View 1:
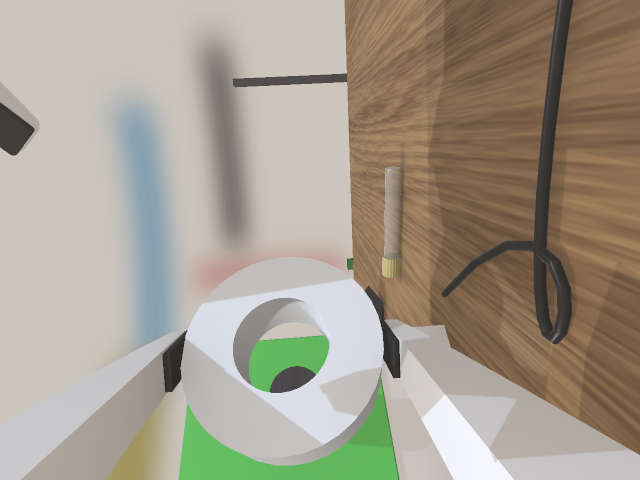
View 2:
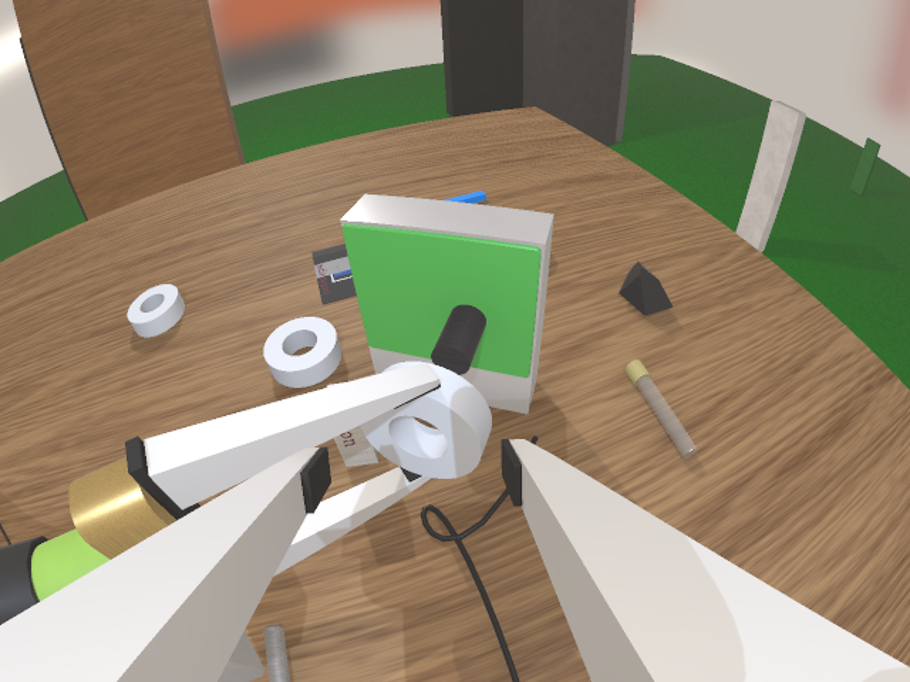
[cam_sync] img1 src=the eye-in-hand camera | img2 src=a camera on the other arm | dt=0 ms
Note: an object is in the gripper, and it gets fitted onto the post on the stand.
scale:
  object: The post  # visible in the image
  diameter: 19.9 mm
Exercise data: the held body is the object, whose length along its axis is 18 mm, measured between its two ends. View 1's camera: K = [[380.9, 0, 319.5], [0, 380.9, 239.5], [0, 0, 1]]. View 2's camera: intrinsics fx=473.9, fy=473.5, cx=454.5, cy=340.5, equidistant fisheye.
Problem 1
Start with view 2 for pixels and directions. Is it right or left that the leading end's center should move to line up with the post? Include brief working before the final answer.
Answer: Leading end at x=432, y=409, post at x=450, y=361
Gap along the axis ≈ 29.9 mm
Pushed straight on, it lands at x=452, y=361
Its miss has a component of 1.8 px right
Scale that way ≈ 2.06 px/mm
Offset = 1.8 / 2.06 = 0.9 mm
Answer: left

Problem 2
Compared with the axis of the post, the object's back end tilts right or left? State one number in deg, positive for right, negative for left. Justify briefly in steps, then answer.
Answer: Leading end at x=432, y=409
10 mm back along its center line: x=424, y=425
If it were straight, that would be at x=424, y=426
The difference has a component of 1.0 px left
At about 2.31 px/mm, that's 1.0 / 2.31 = 0.4 mm
Its back end leans asin(0.4 / 10) = 2° that way, so its leading end points right
Answer: -2

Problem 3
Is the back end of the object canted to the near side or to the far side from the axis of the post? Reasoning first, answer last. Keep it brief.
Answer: Leading end at x=432, y=409
10 mm back along its center line: x=424, y=425
If it were straight, that would be at x=424, y=426
The difference has a component of 1.1 px to the near side
At about 1.19 px/mm, that's 1.1 / 1.19 = 0.9 mm
Its back end leans asin(0.9 / 10) = 5° that way, so its leading end points to the far side
Answer: near side

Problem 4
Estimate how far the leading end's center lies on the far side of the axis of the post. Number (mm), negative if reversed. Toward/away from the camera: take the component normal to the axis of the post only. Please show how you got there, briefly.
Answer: View 2: leading end at x=432, y=409, post at x=450, y=361
View 1: leading end at x=291, y=362, post at x=296, y=392
Let g be the gap along the axis, d the offset away from view 2's camera, and s the offset to the right in view 2
s ≈ 0.9 mm
In view 2 it looks 22.9 mm out along the axis: 0.77 g + 0.64 d = 22.9
In view 1 it looks 0.1 mm across the axis (right is positive): 0.9 d + 0.43 s = 0.1
Solving: g = 30.0 mm, d = -0.3 mm
Answer: -0.3
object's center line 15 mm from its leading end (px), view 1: x=282, y=345
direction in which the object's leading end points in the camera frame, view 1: [0.10, 0.58, 0.81]
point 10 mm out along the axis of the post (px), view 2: x=443, y=376
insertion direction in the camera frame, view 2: [0.30, -0.68, 0.67]
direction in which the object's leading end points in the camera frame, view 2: [0.31, -0.60, 0.74]
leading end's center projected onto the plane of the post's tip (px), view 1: x=296, y=390
